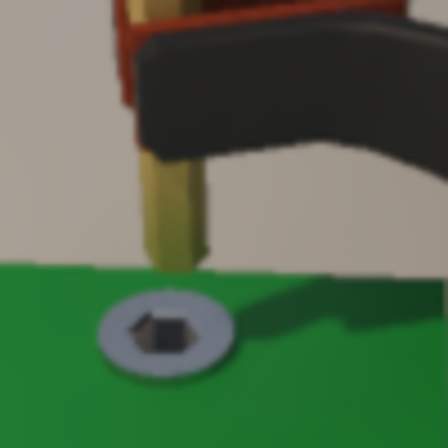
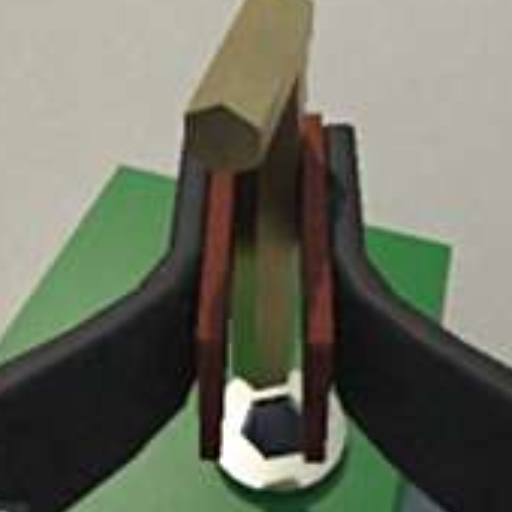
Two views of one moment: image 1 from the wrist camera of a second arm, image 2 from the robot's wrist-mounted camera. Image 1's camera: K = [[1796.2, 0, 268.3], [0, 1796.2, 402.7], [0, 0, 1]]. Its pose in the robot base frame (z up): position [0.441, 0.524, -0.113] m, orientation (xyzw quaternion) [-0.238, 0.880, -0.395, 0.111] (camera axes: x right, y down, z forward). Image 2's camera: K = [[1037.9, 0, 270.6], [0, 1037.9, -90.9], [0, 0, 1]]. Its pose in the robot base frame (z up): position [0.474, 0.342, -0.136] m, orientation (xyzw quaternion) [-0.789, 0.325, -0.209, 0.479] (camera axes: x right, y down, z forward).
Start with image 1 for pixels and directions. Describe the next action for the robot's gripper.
Roll the held Allen key 3.5 degrees clockwise, as seen from its back end. Shift the held Allen key 1.7 mm to the left and 1.5 mm away from the viewer. Then slide it straight in.
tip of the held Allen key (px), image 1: (177, 259)
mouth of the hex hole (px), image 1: (166, 331)
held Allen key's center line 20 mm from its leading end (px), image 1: (169, 99)
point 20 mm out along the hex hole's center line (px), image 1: (157, 184)
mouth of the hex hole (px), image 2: (277, 425)
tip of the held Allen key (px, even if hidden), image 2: (263, 367)
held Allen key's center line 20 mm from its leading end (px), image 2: (267, 226)
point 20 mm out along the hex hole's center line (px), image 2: (281, 297)
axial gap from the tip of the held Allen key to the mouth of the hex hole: 11.2 mm
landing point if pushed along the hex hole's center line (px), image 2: (262, 436)
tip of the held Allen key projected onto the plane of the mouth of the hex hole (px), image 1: (181, 339)
